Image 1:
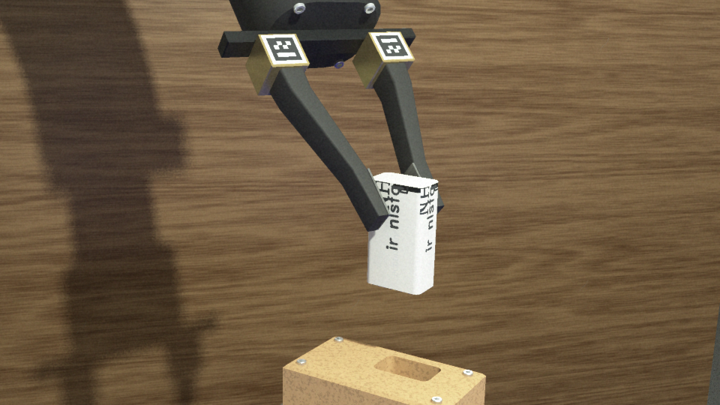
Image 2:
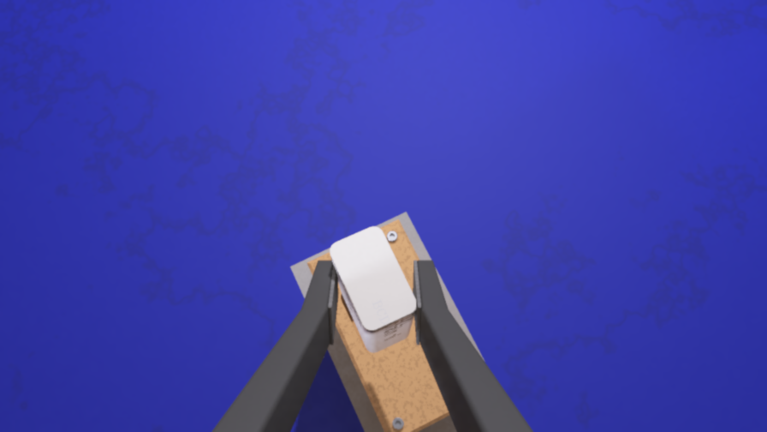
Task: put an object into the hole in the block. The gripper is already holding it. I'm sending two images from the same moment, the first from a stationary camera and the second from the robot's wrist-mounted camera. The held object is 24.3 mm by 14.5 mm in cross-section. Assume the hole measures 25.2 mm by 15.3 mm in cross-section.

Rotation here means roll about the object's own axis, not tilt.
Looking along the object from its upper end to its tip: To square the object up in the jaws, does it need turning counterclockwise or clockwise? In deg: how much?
24.8 degrees clockwise

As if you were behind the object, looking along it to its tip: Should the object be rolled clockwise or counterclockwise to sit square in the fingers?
clockwise

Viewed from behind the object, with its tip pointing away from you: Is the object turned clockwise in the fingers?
no

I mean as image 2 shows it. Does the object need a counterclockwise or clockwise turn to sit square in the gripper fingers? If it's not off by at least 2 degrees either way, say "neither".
clockwise
